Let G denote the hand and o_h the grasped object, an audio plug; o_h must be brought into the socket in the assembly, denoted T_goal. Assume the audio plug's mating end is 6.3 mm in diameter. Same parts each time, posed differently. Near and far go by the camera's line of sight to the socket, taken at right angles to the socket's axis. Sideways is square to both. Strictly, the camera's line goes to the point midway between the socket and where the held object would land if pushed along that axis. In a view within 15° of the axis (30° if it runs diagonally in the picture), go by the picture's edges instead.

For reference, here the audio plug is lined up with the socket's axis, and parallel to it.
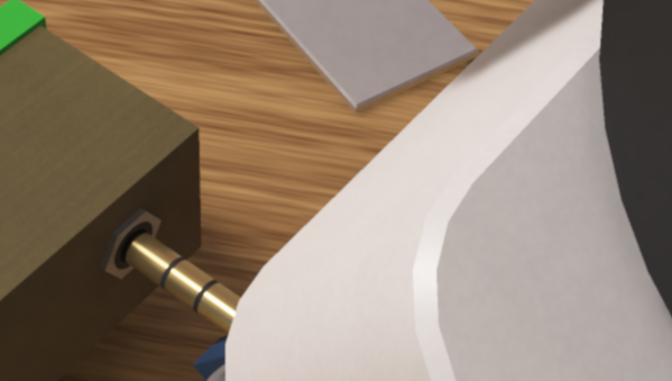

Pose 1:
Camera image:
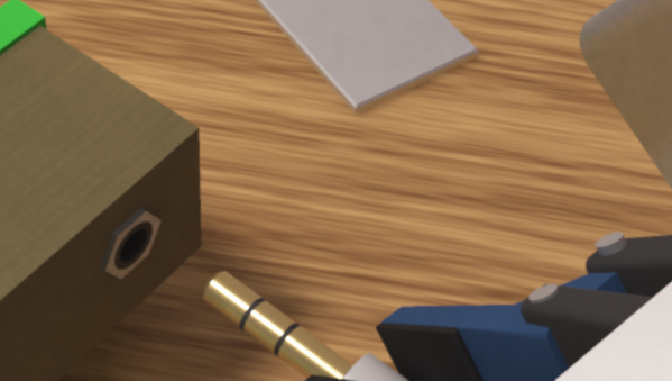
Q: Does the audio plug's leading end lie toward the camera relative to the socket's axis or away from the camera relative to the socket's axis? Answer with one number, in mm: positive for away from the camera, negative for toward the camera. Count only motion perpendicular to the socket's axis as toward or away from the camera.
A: 1
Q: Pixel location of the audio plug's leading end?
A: [211, 283]

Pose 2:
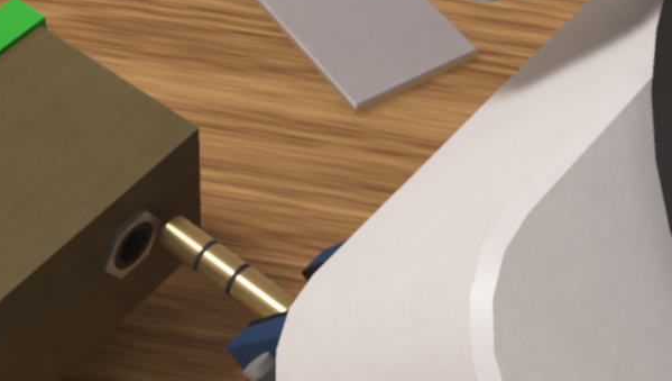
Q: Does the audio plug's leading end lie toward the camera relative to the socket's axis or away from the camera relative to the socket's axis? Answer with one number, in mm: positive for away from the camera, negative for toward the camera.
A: 5
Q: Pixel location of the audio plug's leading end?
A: [167, 227]

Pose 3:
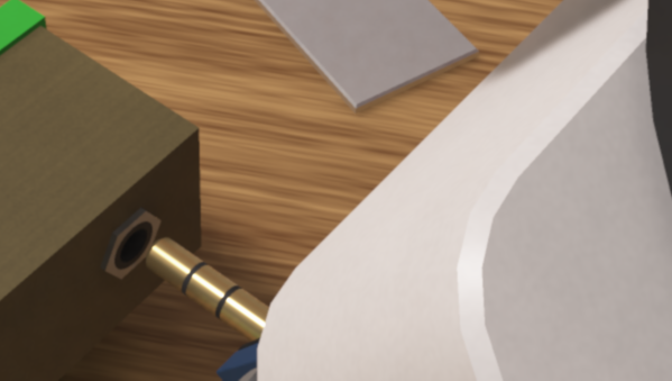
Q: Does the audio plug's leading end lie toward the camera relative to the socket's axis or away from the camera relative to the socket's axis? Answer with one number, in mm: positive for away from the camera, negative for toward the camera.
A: -3
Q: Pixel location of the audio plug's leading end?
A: [154, 250]

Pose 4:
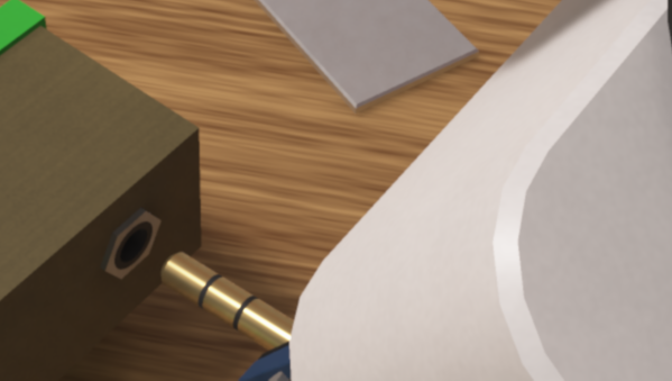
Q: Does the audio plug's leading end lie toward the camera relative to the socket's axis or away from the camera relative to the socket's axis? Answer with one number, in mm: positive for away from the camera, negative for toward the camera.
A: -1
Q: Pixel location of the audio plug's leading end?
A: [169, 265]

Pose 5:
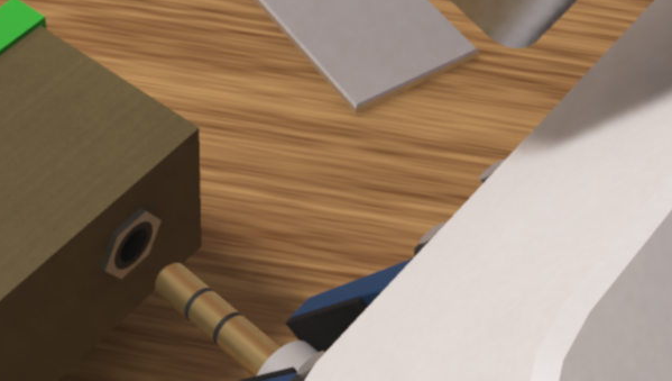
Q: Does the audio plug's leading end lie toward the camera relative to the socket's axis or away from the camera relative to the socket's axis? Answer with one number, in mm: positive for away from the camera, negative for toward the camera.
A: -4
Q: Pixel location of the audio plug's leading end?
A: [166, 276]

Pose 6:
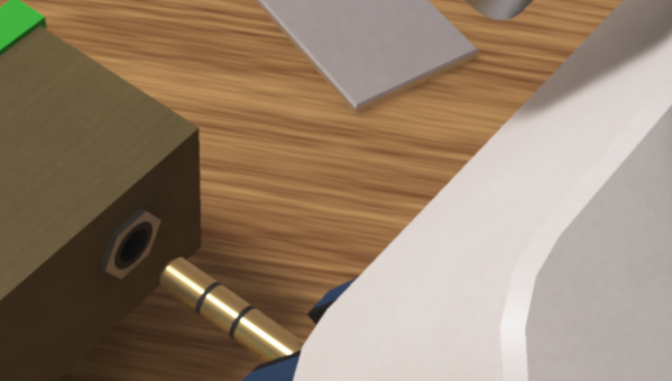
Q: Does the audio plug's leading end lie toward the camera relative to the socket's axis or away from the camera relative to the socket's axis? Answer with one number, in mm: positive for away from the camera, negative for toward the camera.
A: 0
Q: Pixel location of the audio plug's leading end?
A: [168, 270]

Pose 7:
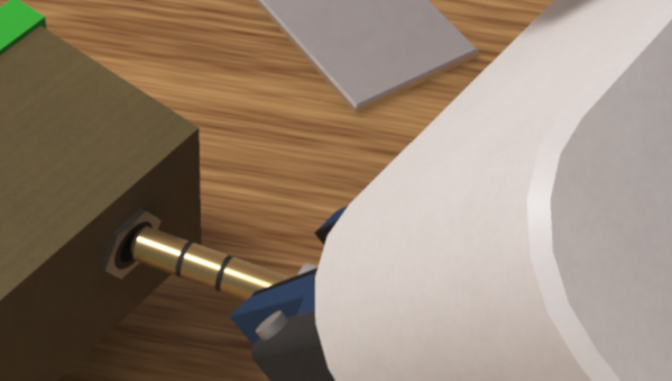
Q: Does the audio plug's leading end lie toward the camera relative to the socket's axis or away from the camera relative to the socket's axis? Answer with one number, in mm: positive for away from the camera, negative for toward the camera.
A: -1
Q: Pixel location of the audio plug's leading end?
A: [136, 241]
